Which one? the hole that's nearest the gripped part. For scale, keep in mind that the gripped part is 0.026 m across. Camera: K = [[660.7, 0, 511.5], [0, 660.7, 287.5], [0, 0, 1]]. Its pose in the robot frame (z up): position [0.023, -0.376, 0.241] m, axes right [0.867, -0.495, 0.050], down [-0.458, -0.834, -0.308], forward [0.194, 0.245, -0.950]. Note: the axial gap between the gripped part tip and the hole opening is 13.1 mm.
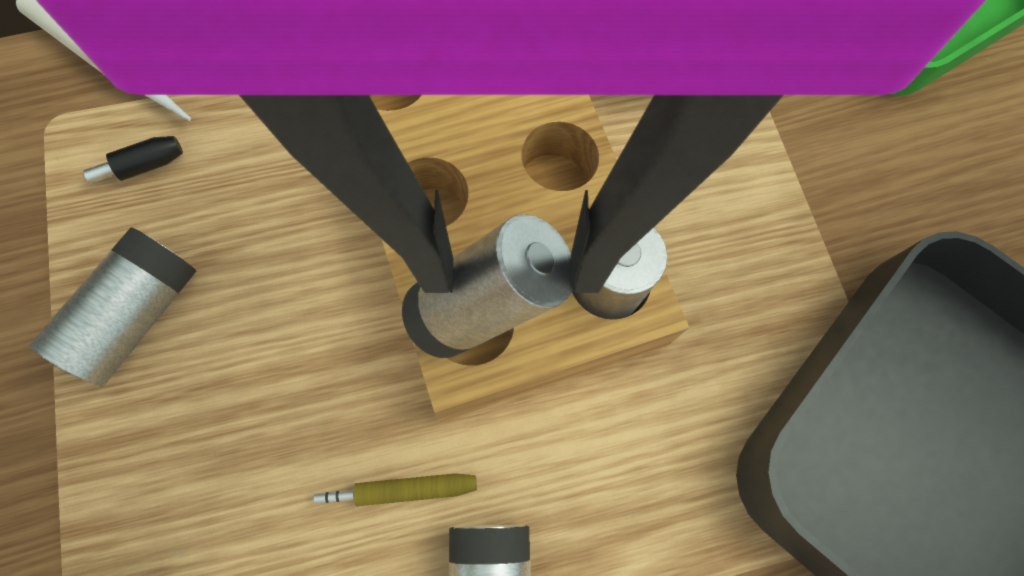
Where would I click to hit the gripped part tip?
[438, 318]

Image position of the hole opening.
[471, 323]

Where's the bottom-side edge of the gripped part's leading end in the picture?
[438, 358]

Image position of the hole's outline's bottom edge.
[470, 365]

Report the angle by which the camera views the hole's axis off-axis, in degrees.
14.9°

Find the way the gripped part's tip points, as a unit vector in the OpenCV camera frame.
[-0.60, 0.34, 0.73]

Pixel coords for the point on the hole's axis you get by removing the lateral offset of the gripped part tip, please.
[471, 312]

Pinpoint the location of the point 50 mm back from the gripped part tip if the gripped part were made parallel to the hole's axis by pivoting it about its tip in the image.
[426, 263]

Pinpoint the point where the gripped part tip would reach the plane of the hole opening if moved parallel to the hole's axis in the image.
[440, 328]

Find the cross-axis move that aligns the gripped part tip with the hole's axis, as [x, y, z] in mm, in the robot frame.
[9.9, -3.4, 0.0]

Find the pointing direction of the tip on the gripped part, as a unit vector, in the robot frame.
[-0.53, 0.19, -0.83]

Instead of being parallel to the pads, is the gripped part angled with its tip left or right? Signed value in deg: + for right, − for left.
-36.7

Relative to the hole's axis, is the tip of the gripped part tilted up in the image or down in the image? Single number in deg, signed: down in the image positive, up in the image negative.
5.4

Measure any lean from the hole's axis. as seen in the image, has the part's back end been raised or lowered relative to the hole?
it's been raised.

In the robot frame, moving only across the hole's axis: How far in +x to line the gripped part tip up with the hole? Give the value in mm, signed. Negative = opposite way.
9.9

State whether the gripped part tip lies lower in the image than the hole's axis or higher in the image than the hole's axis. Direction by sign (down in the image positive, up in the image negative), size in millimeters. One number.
2.0

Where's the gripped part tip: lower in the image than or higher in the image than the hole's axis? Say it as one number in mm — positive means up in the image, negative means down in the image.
-2.0

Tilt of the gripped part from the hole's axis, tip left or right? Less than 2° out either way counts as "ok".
left

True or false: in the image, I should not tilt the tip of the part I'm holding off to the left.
True
